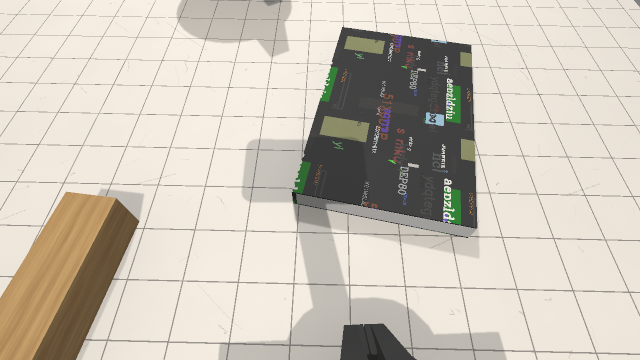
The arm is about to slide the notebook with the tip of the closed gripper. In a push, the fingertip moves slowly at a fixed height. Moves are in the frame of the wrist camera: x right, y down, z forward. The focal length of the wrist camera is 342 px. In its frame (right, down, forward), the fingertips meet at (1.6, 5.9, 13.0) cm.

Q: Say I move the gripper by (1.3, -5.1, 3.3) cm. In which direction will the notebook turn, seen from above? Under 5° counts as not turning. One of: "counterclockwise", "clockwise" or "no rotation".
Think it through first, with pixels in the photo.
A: The push goes from (363, 334) to (382, 194).
In the photo, it goes mostly up.
The center of mass is at (393, 113).
The push's line passes through the center of mass.
Pushing up, through the center of mass, slides it with almost no turn.
Answer: no rotation
